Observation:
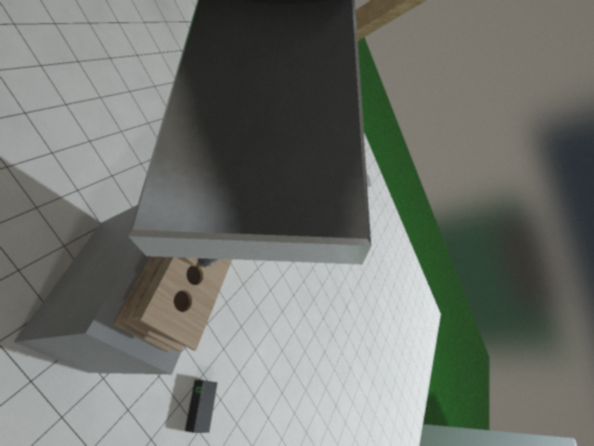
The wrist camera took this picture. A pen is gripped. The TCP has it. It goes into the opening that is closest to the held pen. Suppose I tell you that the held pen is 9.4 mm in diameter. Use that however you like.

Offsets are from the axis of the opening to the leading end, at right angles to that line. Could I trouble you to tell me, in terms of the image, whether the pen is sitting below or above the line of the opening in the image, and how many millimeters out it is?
Above, 4.8 mm
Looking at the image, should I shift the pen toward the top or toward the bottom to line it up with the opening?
Shift it toward the bottom of the image.
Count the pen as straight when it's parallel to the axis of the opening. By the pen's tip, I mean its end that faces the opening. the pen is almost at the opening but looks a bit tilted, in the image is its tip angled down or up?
its tip is angled down.
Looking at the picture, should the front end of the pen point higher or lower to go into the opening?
higher
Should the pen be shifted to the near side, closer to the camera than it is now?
Yes
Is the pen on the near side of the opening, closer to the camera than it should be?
No
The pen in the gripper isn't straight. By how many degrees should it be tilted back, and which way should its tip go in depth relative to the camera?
15°, tip toward the camera
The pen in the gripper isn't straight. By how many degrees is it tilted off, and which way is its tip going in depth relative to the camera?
15°, tip away from the camera
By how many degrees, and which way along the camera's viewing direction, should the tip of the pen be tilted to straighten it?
15° toward the camera
